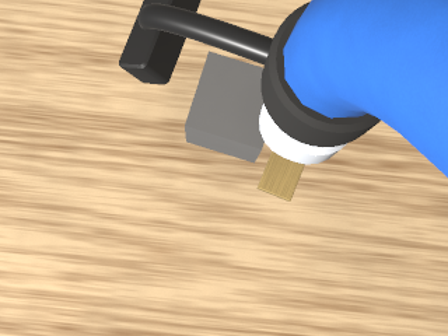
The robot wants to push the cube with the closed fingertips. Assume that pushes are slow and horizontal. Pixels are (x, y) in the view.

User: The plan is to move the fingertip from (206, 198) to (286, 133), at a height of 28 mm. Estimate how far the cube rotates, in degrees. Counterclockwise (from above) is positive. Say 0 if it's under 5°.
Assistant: 40
